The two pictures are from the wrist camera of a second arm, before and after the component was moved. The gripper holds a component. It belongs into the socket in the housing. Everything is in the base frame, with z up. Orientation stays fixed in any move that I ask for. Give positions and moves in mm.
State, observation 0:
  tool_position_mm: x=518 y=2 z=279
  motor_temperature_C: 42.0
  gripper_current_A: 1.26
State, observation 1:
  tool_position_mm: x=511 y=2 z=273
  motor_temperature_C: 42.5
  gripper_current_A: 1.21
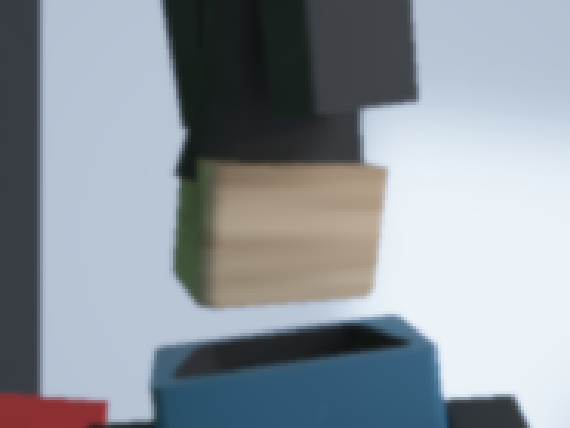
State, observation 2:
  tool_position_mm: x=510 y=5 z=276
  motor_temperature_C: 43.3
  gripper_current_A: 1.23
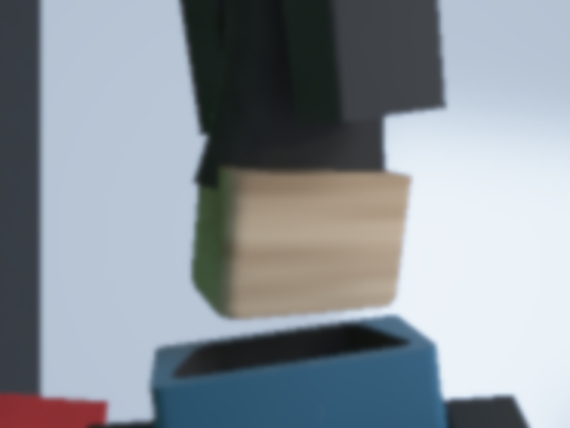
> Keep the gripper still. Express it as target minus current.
x=0 y=0 z=0
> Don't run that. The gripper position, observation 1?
x=511 y=2 z=273
